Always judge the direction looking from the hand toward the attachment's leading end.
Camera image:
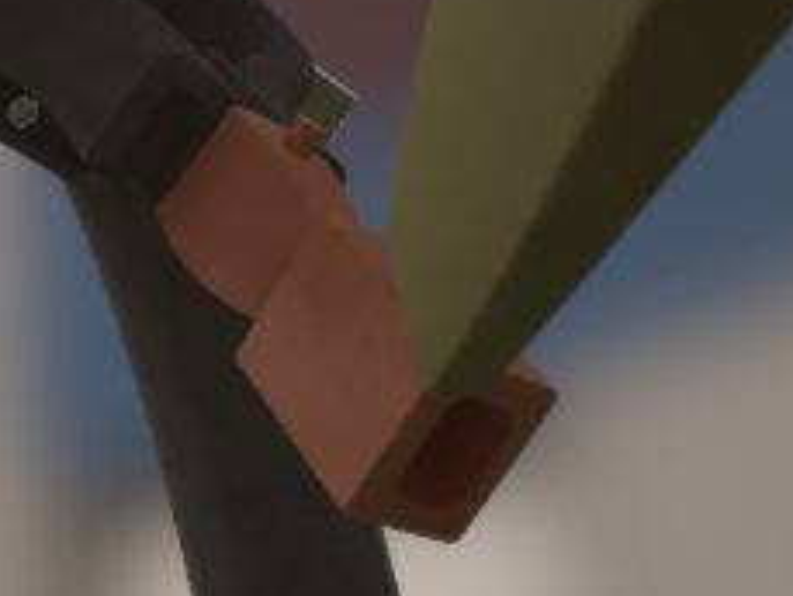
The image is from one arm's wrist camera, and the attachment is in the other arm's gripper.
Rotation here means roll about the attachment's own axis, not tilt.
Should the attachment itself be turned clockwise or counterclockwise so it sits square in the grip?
Counterclockwise
